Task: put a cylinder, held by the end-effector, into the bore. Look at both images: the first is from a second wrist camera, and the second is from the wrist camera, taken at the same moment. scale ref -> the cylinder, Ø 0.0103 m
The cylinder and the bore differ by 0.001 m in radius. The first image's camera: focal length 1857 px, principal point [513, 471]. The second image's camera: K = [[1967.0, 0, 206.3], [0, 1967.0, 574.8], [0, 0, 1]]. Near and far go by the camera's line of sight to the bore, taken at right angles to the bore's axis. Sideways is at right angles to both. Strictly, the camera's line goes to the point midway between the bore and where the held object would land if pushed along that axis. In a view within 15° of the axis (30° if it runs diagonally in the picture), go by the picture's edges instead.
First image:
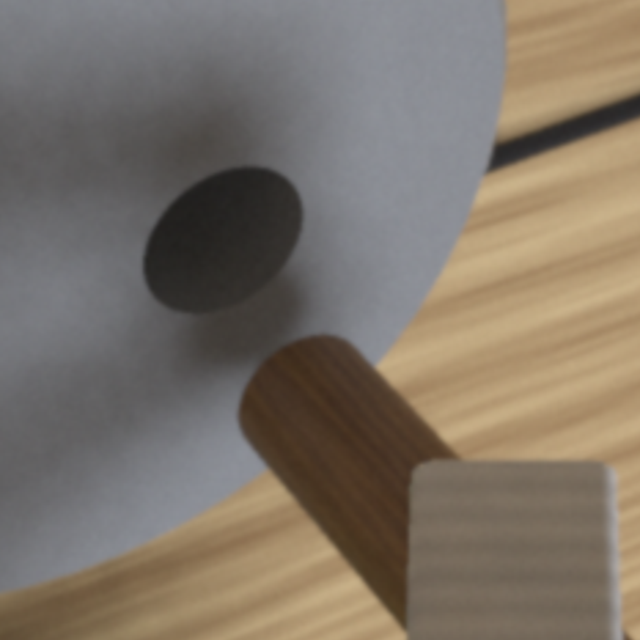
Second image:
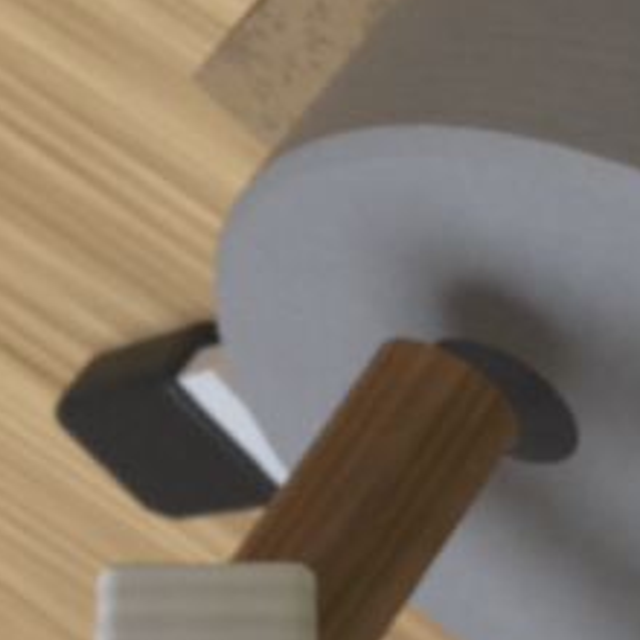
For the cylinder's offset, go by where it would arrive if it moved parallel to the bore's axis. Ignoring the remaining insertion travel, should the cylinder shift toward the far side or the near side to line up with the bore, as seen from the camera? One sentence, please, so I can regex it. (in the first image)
It should shift toward the near side.

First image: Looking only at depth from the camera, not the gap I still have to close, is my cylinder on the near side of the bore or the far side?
It's on the far side.

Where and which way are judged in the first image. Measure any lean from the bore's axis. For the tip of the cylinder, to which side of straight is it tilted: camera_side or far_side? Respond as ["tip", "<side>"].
["tip", "far_side"]

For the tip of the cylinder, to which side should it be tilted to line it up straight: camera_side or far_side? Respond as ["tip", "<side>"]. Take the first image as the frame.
["tip", "camera_side"]

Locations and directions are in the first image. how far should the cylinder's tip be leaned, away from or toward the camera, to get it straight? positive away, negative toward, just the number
-5°
